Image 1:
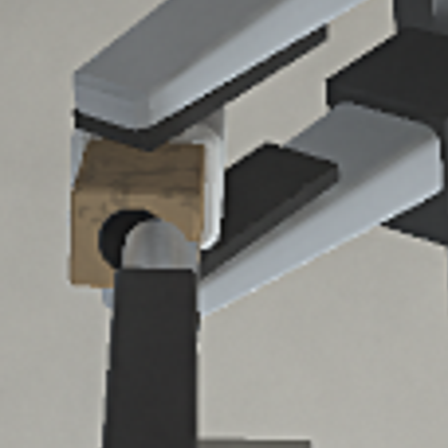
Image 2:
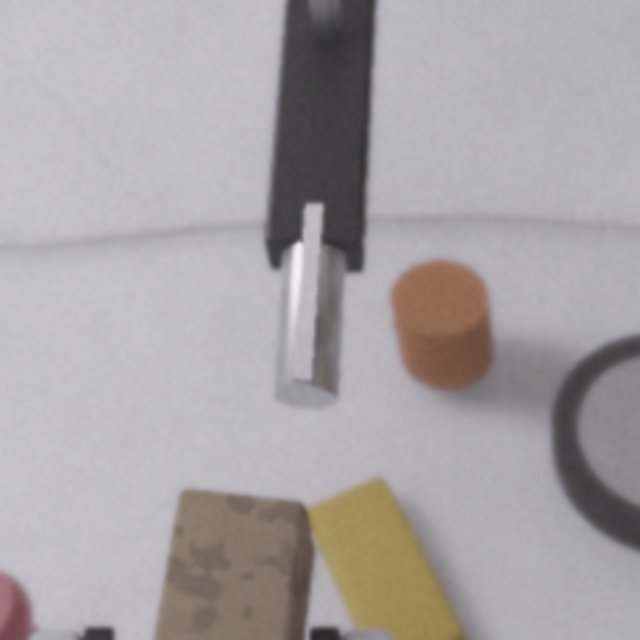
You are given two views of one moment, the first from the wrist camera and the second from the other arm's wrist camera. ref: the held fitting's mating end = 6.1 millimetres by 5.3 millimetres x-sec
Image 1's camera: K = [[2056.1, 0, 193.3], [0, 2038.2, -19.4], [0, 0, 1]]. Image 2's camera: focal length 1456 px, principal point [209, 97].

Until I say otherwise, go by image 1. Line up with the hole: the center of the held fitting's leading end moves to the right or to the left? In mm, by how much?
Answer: left, 2 mm
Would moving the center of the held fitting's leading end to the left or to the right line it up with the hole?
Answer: left
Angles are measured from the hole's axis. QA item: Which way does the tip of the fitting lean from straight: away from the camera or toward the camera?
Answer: The tip leans 3° toward the camera.
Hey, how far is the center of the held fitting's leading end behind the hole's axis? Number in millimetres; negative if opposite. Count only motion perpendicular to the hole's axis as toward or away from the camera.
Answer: -4
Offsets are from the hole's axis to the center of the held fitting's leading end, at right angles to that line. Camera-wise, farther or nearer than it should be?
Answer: Nearer
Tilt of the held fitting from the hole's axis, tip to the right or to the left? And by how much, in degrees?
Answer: left, 4 degrees
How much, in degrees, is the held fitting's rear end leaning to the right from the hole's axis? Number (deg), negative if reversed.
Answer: 4
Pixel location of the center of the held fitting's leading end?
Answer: [156, 247]
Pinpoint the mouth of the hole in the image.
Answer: [133, 241]
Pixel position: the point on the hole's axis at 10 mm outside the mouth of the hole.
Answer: [123, 286]
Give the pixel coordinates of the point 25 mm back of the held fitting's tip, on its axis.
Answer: [151, 398]
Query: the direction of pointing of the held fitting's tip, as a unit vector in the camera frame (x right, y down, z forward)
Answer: [0.00, -0.31, 0.95]
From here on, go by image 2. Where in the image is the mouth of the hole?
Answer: [250, 517]
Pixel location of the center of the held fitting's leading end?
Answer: [305, 398]
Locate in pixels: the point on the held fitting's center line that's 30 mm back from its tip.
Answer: [327, 71]
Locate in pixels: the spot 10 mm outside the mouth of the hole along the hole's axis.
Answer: [268, 395]
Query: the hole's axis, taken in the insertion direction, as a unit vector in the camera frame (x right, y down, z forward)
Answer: [-0.16, 0.82, -0.55]
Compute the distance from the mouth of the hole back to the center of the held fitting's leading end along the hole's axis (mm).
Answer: 9 mm
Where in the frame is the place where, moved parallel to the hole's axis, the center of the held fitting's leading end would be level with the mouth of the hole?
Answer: [290, 511]
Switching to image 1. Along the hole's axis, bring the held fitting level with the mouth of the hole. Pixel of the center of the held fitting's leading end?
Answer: [163, 208]
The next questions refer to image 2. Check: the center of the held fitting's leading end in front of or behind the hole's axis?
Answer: in front
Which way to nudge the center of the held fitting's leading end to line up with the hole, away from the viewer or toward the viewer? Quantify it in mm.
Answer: away, 3 mm
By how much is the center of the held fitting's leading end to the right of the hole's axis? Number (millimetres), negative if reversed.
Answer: 3
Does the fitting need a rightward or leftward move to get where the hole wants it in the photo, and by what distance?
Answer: Leftward, 3 mm
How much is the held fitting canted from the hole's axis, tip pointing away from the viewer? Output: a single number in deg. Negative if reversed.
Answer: 3
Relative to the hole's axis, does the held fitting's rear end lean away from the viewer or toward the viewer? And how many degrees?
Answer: toward, 3 degrees
